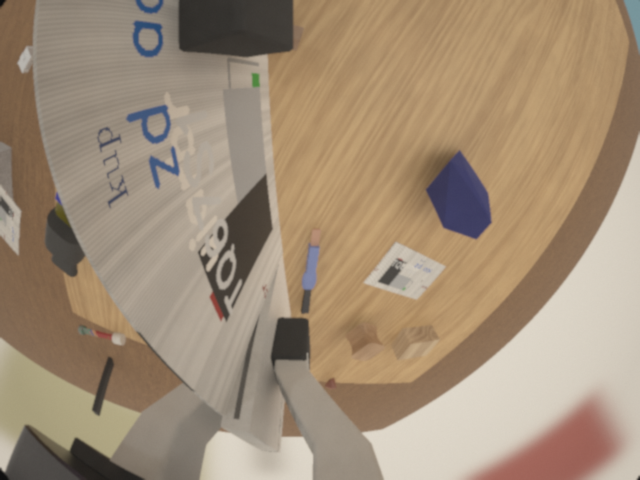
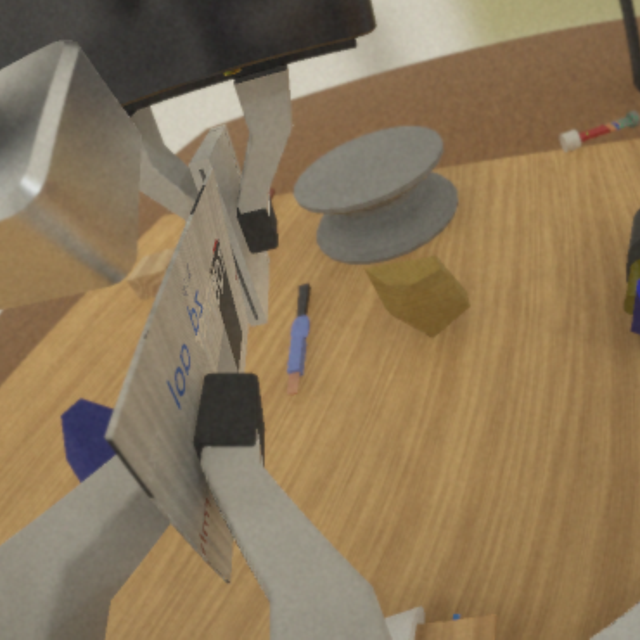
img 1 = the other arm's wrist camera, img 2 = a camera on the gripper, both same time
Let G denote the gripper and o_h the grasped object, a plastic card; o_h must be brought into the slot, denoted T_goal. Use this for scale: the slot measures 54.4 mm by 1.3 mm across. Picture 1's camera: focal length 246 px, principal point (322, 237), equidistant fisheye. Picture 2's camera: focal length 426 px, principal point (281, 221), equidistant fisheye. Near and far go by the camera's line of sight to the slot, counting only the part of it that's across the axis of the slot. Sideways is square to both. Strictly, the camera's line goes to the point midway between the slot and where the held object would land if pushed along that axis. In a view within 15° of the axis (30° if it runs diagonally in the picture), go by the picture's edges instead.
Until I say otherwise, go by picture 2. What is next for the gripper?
Turn the plastic card 7° anticlockwise, as seen from its rear end. Then push it straight in.

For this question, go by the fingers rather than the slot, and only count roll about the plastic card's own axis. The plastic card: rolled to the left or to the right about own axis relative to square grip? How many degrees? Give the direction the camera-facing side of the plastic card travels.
6° left
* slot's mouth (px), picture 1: (256, 317)
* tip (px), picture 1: (256, 317)
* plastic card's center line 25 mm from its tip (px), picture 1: (234, 236)
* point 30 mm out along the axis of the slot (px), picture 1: (229, 214)
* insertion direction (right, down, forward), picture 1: [0.00, 0.83, 0.56]
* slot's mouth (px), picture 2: (231, 251)
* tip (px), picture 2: (230, 251)
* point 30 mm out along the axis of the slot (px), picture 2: (219, 313)
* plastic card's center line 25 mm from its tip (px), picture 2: (221, 301)
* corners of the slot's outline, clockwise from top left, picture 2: (200, 173), (204, 172), (258, 316), (254, 317)
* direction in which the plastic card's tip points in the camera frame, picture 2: [-0.01, -0.44, 0.90]
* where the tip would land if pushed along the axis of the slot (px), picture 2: (230, 251)
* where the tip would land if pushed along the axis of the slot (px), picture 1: (256, 317)
